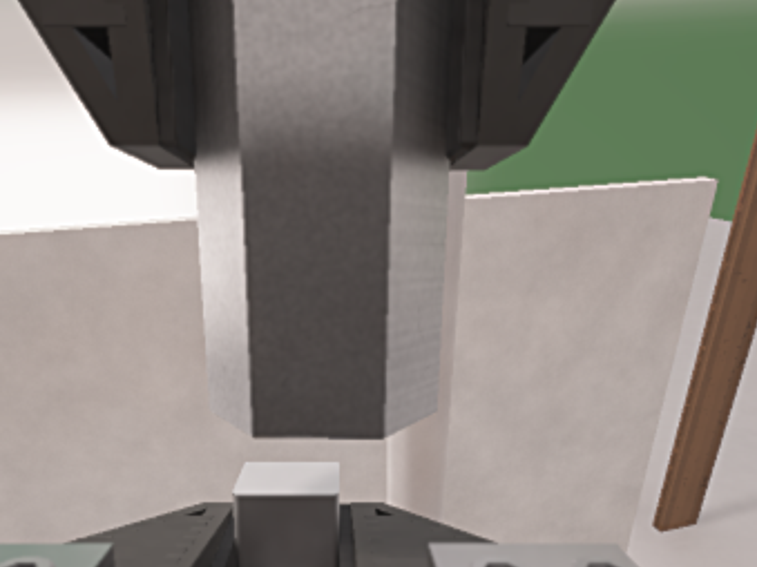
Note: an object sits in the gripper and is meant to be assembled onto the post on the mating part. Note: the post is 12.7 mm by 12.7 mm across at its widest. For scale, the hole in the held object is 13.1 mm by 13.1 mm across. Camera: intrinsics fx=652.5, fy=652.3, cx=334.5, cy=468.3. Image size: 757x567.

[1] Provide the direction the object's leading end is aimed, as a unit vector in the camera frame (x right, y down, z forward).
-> [0.00, 0.95, 0.31]
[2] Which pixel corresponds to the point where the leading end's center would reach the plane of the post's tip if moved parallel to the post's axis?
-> [323, 492]
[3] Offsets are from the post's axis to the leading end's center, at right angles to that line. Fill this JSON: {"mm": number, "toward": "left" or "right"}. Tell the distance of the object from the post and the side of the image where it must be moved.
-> {"mm": 4.2, "toward": "left"}
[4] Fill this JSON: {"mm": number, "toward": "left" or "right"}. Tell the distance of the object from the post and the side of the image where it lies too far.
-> {"mm": 4.2, "toward": "right"}
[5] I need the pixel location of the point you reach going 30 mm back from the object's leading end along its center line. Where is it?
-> [321, 118]
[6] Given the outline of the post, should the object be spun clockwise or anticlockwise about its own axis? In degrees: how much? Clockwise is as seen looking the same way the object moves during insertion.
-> anticlockwise, 31°
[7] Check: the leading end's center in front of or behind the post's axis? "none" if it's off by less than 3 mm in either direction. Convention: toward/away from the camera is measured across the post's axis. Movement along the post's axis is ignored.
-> in front
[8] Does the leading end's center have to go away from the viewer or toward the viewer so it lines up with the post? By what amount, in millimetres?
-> away, 5.9 mm
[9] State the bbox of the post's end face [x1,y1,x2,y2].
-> [231, 461, 339, 494]
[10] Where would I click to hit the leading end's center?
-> [322, 413]
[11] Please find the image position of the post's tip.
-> [289, 476]
